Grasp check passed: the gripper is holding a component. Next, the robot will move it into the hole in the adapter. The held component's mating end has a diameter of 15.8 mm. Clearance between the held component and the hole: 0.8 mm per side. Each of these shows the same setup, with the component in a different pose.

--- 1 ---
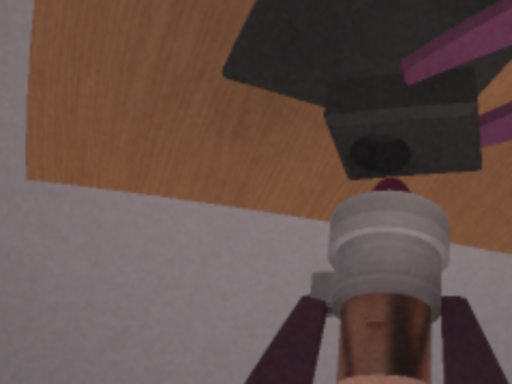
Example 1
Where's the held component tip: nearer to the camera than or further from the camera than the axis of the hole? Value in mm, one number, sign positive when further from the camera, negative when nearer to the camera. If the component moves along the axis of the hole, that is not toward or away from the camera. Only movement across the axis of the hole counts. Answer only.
-1.4
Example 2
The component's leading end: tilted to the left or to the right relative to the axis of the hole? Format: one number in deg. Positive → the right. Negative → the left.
0

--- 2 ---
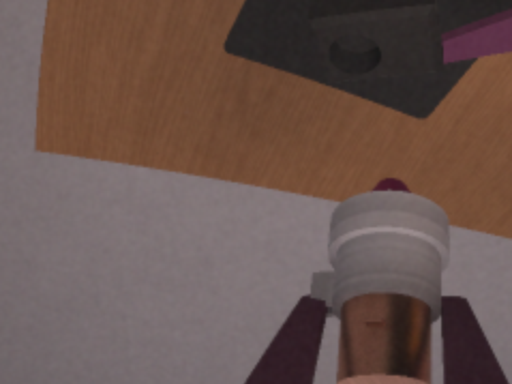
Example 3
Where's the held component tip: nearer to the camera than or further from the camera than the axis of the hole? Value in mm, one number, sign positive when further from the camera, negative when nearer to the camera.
-2.4
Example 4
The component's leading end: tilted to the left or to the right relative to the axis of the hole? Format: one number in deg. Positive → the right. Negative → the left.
0

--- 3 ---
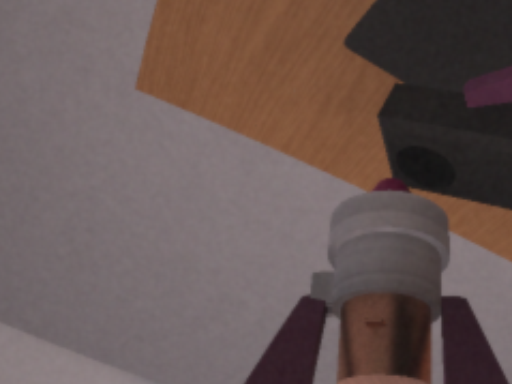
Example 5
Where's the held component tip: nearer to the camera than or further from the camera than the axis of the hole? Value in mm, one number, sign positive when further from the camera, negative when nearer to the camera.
-0.2
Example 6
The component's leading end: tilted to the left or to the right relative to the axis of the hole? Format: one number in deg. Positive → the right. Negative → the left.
-18

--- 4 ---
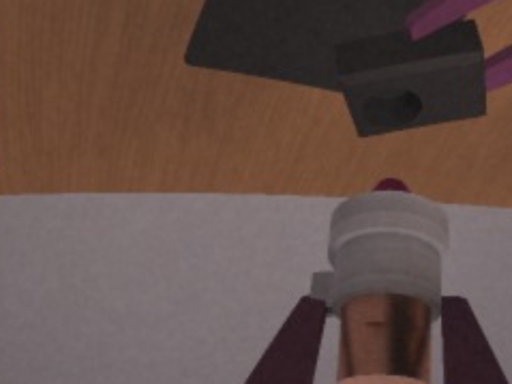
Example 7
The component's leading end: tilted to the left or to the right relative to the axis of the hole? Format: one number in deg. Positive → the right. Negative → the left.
8

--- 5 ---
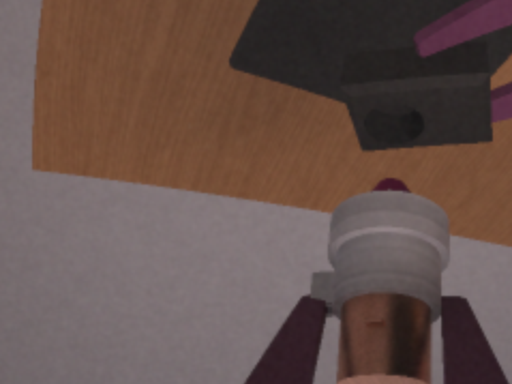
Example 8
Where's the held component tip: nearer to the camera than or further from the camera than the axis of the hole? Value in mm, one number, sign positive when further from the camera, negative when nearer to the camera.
0.0
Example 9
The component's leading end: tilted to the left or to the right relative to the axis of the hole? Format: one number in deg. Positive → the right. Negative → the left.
0

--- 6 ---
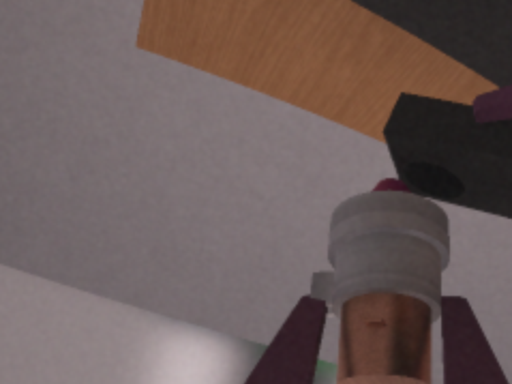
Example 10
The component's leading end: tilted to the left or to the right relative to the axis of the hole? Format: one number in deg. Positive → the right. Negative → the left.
-17
